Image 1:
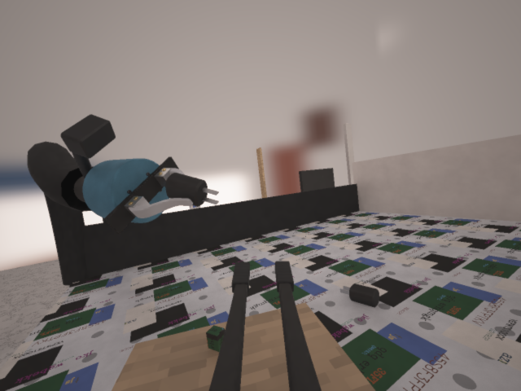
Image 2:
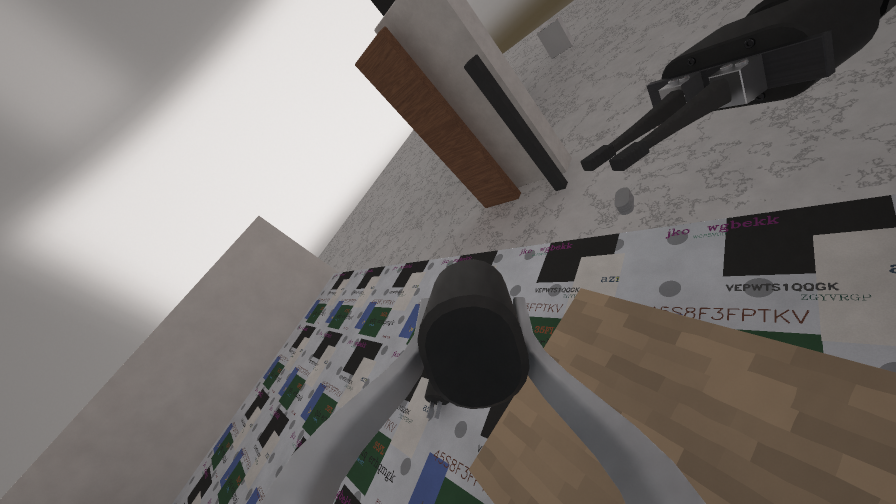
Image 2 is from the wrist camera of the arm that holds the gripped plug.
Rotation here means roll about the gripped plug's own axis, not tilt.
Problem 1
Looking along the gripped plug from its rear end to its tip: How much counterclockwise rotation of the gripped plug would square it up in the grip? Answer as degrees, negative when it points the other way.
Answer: -15
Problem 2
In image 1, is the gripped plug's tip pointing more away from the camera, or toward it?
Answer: toward
